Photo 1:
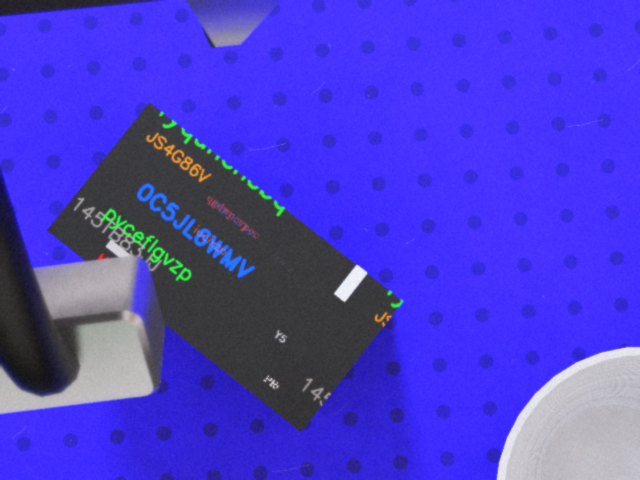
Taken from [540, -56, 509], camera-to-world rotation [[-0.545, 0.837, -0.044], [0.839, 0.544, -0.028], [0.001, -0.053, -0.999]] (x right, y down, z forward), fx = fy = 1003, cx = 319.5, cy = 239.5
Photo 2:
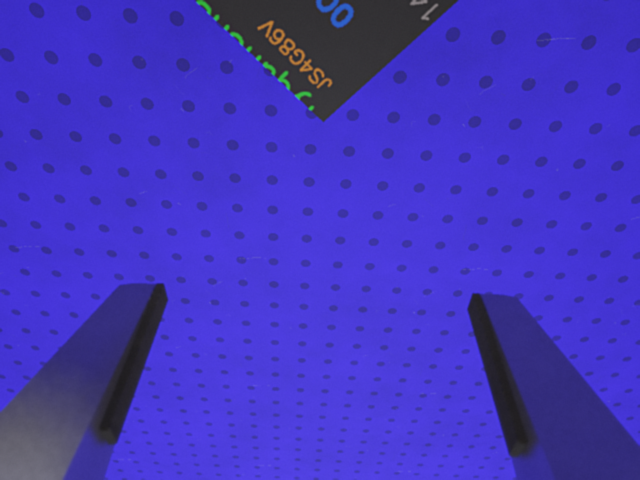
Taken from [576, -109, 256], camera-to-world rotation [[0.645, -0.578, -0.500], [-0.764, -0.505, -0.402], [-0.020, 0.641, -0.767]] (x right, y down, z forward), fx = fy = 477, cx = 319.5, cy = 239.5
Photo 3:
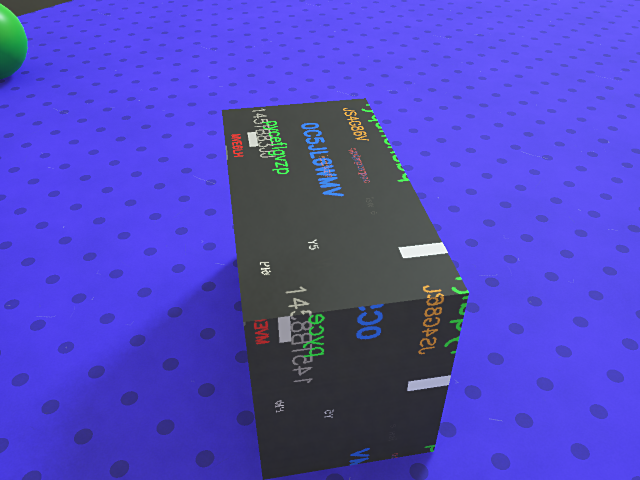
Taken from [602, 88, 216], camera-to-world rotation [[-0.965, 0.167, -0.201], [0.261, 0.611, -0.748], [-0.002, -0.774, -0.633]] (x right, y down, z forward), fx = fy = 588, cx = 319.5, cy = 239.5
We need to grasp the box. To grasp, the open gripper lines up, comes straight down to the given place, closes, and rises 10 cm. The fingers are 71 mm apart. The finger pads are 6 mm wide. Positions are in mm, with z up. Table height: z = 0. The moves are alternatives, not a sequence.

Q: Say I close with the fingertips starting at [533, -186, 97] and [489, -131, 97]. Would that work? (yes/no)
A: no

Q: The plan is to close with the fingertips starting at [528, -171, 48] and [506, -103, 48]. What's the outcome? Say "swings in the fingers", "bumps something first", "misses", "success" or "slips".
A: slips
